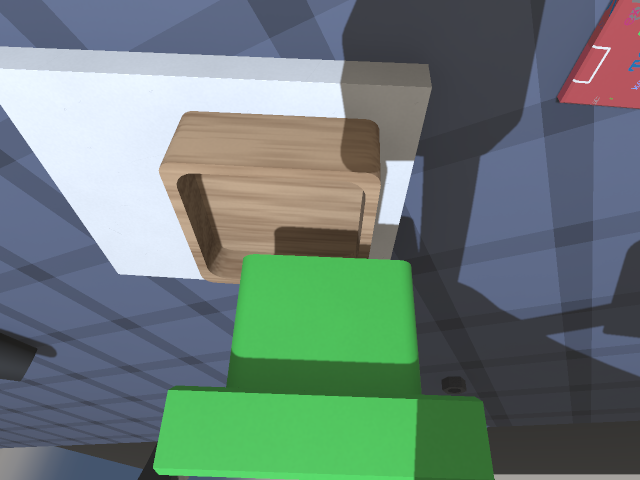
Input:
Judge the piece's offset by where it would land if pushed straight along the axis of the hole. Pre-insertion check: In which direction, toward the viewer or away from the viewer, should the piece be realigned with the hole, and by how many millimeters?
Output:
Toward the viewer, 12.6 mm
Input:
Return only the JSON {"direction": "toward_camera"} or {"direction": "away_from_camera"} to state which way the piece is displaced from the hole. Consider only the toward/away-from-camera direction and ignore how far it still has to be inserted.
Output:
{"direction": "away_from_camera"}
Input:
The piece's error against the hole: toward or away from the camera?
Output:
Away
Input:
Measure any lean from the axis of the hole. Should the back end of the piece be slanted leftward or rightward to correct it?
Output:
It should be slanted leftward.
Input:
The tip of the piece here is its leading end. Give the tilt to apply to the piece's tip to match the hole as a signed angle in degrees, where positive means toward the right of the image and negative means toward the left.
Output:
+3°
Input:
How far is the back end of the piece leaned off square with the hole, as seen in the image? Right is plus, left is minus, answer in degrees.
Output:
3°
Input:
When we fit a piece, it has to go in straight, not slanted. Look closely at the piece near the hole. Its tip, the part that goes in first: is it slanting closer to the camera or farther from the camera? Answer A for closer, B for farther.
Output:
A
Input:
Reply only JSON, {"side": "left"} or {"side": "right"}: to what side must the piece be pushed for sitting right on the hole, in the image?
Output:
{"side": "left"}
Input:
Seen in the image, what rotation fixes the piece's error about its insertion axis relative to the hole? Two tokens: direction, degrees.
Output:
anticlockwise 2
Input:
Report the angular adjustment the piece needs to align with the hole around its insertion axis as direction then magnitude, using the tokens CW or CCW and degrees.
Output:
CCW 2
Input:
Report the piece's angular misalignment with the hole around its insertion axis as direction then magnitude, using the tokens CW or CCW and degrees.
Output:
CW 2
